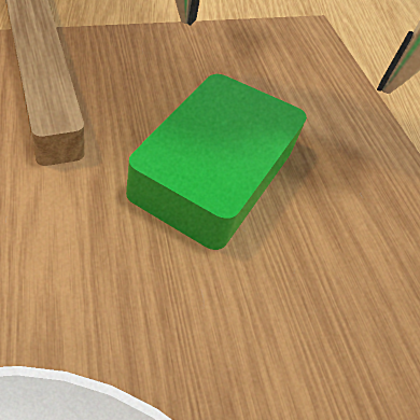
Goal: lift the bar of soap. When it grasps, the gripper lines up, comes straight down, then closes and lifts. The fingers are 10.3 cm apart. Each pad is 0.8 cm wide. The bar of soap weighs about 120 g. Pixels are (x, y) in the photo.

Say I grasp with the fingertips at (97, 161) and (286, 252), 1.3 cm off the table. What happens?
It's held firmly, and lifts cleanly.
